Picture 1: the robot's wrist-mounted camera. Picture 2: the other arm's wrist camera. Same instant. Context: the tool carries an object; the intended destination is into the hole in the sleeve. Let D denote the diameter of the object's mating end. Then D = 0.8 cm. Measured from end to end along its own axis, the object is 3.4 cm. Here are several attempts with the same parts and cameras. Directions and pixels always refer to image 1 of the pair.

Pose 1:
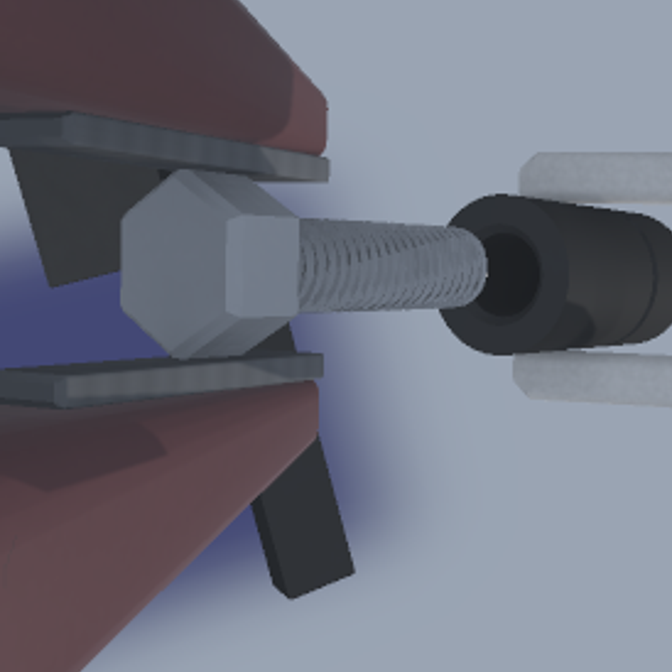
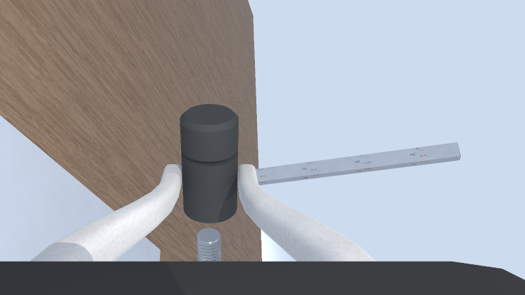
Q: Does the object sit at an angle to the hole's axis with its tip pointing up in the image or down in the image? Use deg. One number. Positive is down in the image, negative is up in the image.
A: -1

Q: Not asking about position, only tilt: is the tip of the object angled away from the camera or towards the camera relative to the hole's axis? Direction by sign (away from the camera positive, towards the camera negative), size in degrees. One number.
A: -2

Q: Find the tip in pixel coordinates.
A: [456, 267]

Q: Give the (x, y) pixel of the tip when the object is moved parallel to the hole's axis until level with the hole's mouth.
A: [510, 269]

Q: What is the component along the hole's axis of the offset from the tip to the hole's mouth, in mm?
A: 10.0 mm

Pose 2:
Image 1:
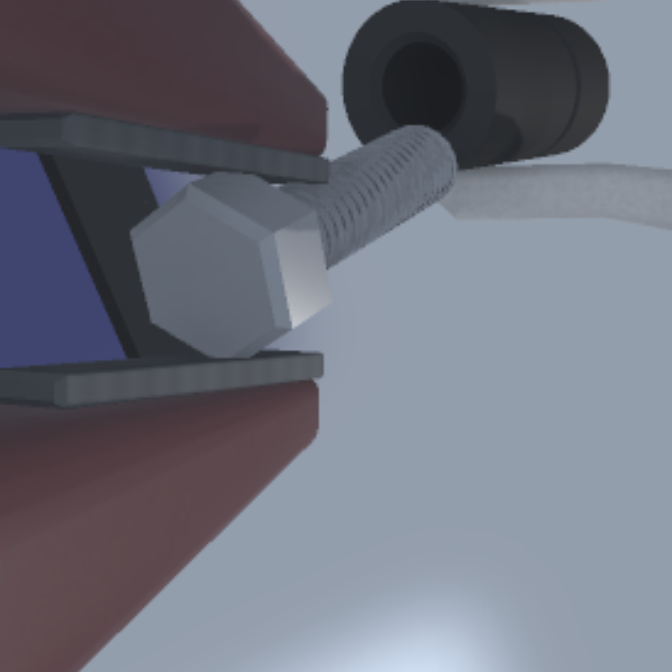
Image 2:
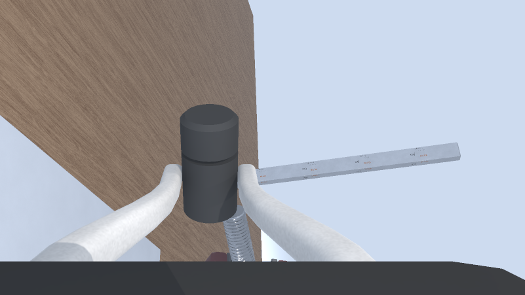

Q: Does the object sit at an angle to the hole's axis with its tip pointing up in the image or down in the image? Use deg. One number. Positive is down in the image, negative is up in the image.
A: -11

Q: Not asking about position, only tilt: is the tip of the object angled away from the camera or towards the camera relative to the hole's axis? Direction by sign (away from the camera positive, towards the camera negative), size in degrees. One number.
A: 0

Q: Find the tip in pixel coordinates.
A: [422, 163]

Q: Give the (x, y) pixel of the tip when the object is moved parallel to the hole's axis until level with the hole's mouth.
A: [427, 162]

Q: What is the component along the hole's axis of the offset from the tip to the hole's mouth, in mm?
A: 1.1 mm

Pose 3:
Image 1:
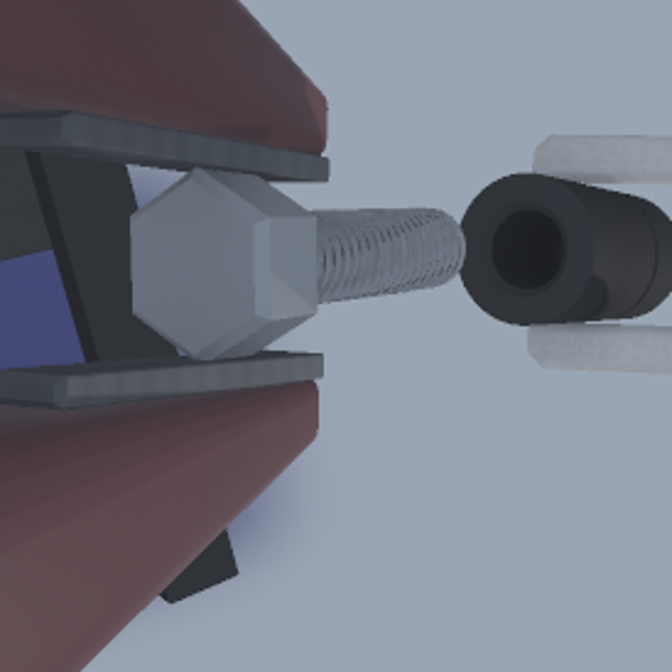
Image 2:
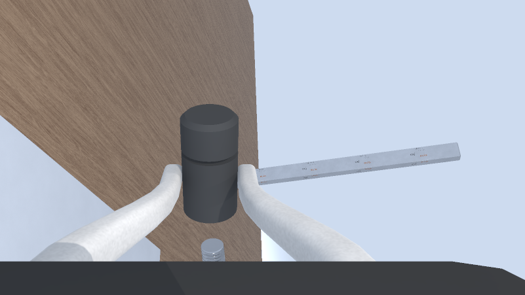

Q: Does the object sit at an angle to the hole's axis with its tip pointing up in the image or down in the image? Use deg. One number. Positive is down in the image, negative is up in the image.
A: -4

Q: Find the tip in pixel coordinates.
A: [432, 247]

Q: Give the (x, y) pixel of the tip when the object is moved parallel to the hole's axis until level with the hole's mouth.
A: [508, 252]

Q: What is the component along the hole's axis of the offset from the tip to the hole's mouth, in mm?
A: 17.0 mm

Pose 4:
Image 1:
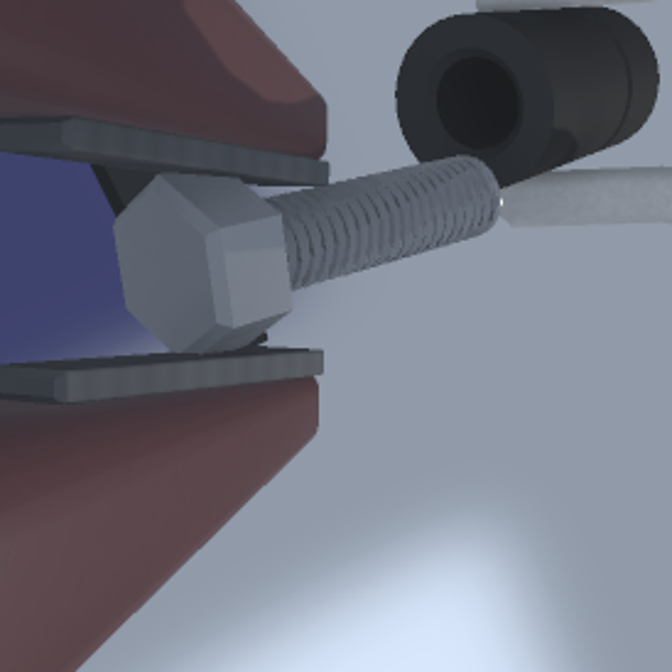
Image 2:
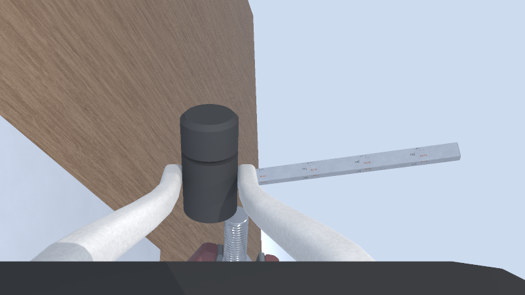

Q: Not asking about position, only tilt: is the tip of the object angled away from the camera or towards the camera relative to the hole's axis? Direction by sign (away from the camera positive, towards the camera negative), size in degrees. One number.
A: -13

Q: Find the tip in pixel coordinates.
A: [471, 195]

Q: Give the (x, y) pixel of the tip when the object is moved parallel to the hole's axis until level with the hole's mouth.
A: [483, 190]

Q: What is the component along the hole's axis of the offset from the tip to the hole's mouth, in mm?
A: 2.6 mm
